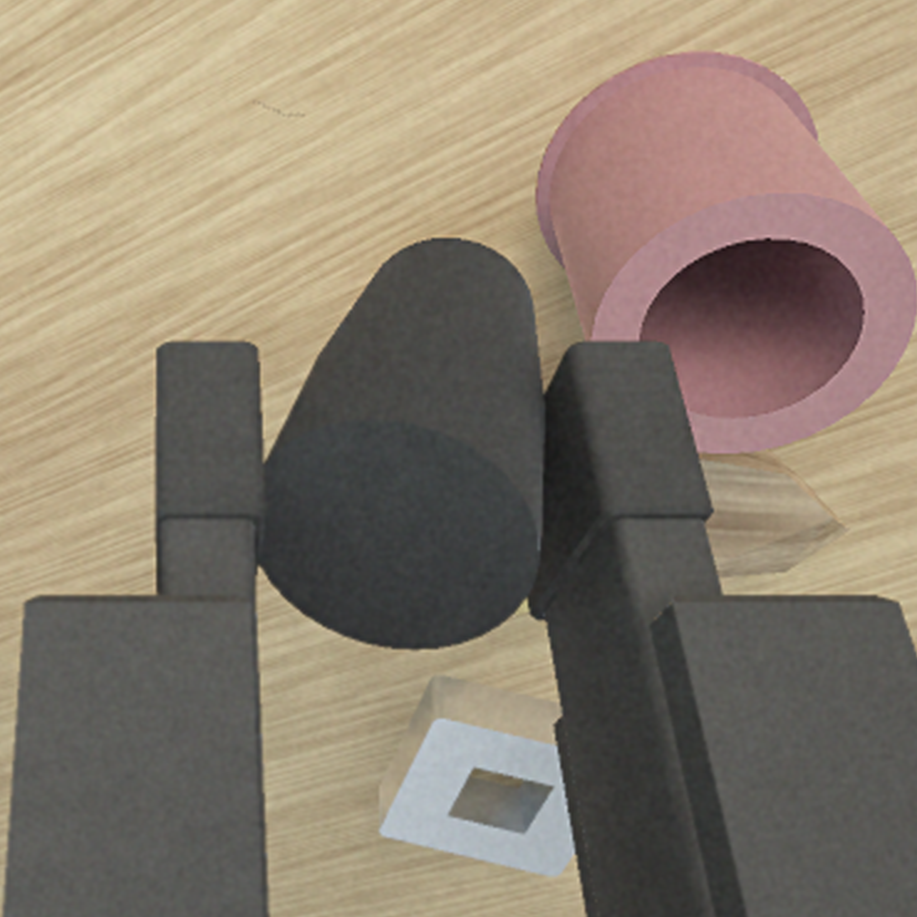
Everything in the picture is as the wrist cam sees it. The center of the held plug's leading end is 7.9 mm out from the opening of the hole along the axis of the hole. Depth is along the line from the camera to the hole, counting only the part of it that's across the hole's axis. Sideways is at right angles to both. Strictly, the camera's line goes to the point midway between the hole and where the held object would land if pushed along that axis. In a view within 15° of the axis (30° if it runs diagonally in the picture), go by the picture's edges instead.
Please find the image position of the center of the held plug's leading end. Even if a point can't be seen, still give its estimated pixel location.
(447, 313)
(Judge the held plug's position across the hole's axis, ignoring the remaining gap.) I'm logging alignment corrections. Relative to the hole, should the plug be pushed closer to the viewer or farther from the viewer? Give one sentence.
It should be pushed farther from the viewer.
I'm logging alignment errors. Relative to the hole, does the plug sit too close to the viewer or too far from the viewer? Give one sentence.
It sits too close to the viewer.
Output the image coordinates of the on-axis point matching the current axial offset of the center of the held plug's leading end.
(765, 366)
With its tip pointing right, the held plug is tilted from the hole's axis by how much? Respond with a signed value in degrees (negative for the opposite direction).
+9
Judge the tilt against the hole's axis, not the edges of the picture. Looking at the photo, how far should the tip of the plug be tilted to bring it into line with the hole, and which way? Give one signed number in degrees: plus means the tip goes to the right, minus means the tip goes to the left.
-9°
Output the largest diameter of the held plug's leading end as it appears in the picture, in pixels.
169 px
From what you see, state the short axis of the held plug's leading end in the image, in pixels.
146 px
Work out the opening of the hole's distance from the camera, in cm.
16.3 cm
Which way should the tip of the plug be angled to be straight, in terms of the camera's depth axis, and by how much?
Toward the camera, 4°
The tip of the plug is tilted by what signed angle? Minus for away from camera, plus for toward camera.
-4°
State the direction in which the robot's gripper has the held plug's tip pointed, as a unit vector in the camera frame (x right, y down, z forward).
[0.31, -0.55, 0.78]
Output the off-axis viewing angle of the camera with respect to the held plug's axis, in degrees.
29°
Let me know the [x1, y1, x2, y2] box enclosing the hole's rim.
[639, 238, 864, 418]
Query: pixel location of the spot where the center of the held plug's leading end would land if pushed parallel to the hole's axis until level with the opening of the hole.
(444, 283)
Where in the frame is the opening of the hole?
(748, 332)
